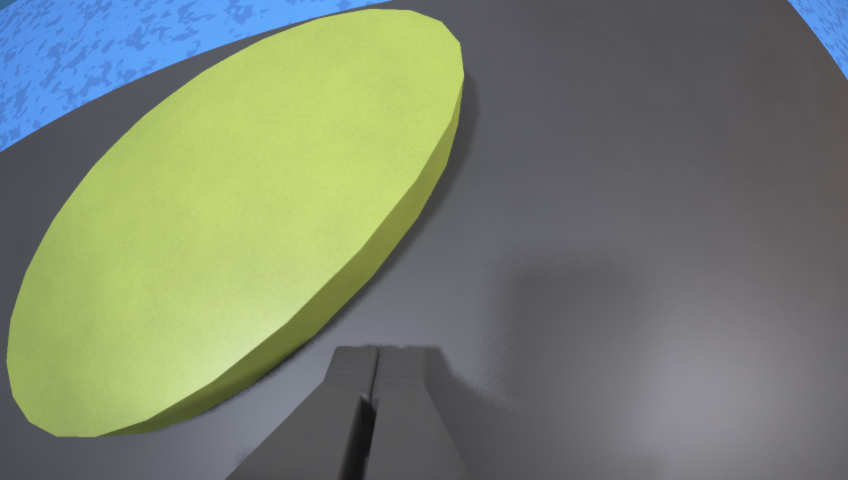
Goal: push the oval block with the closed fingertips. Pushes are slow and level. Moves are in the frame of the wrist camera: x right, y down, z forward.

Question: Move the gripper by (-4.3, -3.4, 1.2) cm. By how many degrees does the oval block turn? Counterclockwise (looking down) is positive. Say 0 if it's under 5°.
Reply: 0

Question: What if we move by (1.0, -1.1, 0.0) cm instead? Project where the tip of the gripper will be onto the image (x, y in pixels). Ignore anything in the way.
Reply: (420, 333)

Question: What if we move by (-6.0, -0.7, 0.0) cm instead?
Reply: (164, 337)
